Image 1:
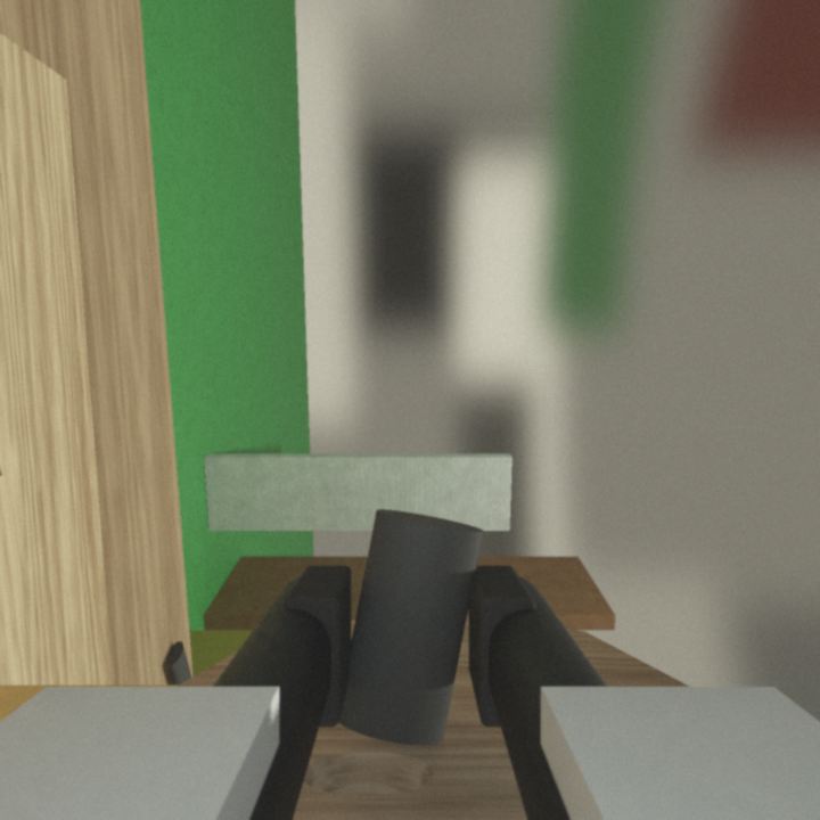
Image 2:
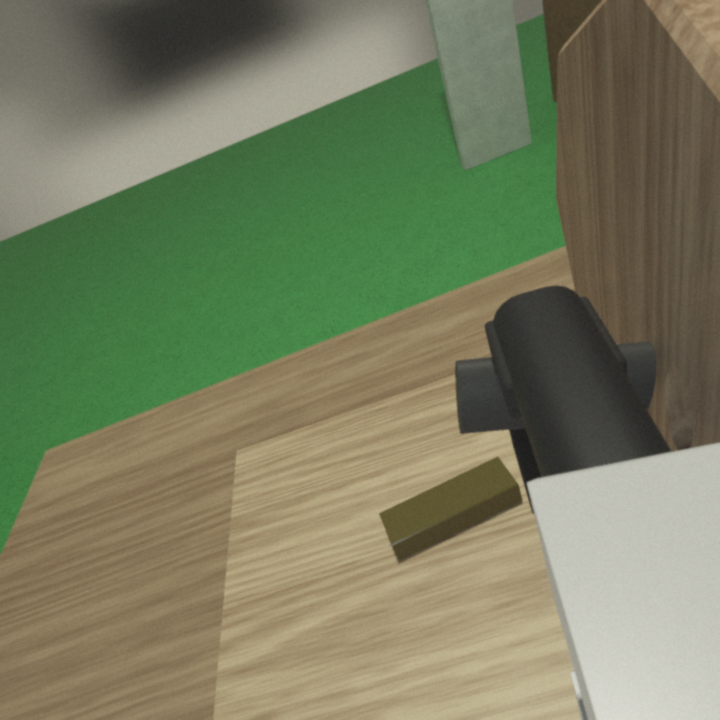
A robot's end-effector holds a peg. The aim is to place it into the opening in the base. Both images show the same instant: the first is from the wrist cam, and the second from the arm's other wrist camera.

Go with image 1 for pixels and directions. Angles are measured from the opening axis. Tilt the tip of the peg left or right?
Right

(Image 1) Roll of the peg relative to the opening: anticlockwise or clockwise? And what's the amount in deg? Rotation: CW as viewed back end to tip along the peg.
0 deg

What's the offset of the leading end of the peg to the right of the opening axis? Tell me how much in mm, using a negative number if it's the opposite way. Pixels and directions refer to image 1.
+3.9

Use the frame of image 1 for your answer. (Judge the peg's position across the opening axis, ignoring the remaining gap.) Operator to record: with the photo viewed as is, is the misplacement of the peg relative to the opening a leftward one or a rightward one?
Rightward

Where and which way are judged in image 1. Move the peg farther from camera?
No

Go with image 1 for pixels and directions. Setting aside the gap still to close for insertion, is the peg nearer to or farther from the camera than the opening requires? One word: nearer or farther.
farther

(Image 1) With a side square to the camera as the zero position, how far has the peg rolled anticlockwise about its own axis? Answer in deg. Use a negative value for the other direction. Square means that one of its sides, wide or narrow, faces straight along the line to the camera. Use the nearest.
+4

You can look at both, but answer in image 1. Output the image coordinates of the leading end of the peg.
[390, 727]

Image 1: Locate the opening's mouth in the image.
[366, 772]

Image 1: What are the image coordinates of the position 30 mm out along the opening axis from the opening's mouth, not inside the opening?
[366, 587]

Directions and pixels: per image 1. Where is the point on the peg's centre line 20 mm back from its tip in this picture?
[411, 614]

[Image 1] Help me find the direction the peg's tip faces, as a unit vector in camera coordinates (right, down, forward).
[-0.19, 0.98, 0.00]

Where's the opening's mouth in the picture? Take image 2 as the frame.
[678, 412]

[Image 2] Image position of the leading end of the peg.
[643, 381]

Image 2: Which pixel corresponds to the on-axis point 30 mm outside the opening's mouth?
[520, 445]

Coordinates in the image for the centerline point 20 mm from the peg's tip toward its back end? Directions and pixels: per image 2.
[540, 390]

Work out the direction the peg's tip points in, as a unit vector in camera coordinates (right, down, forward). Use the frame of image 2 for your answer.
[0.99, -0.10, -0.10]

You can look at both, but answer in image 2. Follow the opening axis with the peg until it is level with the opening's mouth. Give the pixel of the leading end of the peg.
[663, 376]

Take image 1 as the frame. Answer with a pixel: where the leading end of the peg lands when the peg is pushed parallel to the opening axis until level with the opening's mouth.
[390, 749]

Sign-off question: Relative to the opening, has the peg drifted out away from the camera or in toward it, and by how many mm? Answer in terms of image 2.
Out away from the camera, 1.7 mm

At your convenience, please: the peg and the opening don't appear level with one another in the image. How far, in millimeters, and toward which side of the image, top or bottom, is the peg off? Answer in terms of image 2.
Toward the top, 7.2 mm

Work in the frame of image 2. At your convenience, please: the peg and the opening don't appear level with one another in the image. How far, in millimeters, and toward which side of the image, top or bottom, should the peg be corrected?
Toward the bottom, 7.2 mm
